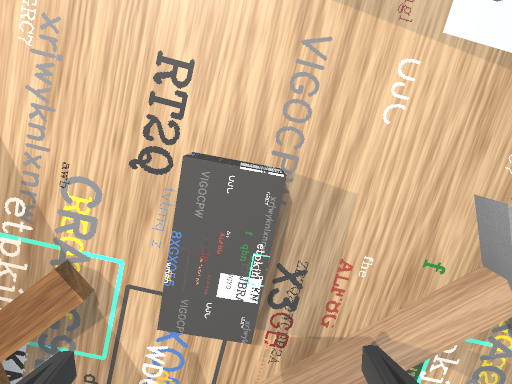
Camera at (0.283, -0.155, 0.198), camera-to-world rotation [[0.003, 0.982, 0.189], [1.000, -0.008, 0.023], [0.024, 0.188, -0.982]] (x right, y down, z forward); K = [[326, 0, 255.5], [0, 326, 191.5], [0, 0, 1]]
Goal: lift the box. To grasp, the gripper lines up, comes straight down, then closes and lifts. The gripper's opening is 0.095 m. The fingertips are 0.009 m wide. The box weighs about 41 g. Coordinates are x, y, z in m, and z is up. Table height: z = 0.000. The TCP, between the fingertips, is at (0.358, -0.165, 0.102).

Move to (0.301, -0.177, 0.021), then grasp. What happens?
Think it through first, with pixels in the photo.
Open fingertips: (119, 163) and (295, 162)
Their height above the table: 0.021 m
Way in: clear.
The fingers overlap it by 0.009 m from their tips.
They meet a corner or a slope.
That's too steep for friction to hold.
Answer: It slips out as the fingers close.

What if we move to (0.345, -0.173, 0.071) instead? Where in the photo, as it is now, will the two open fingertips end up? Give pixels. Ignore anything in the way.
(91, 282) and (319, 279)

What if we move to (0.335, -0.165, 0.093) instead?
(82, 285) and (356, 281)

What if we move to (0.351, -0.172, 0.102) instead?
(50, 344) and (341, 339)

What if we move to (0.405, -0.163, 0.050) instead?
(143, 372) and (327, 368)
